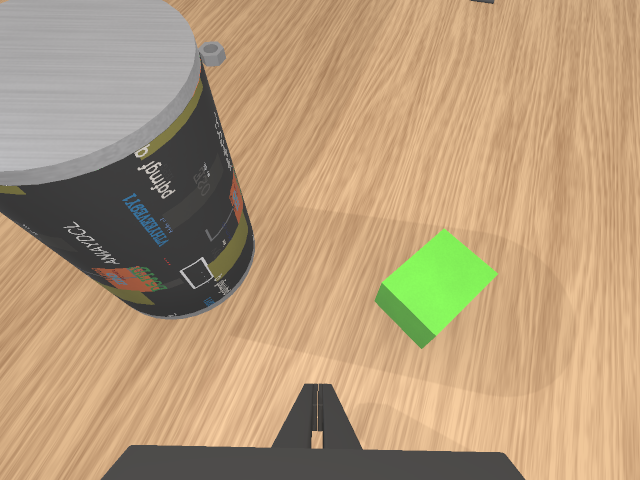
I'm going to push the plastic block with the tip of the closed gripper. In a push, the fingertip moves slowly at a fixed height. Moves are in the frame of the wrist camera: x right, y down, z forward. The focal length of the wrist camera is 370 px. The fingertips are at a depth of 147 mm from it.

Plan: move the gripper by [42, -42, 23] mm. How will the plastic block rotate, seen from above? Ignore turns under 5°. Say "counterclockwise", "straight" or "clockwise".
clockwise

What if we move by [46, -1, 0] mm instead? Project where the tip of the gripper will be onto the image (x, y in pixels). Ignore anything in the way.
[432, 391]

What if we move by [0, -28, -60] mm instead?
[316, 385]
